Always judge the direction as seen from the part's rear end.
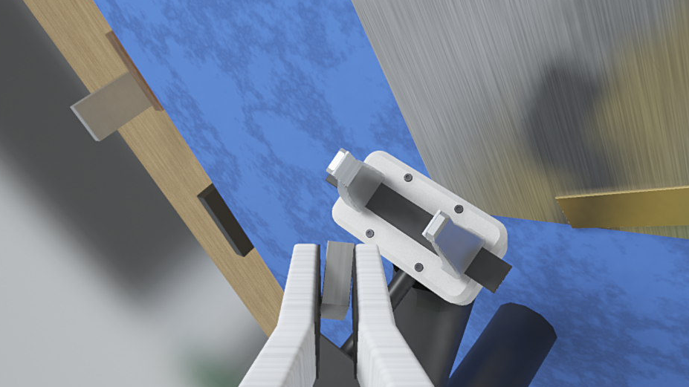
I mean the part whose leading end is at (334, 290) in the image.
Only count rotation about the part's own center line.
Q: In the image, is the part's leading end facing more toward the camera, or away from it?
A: Away

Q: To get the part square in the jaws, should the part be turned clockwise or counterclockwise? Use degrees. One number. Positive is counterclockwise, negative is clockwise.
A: +5.4
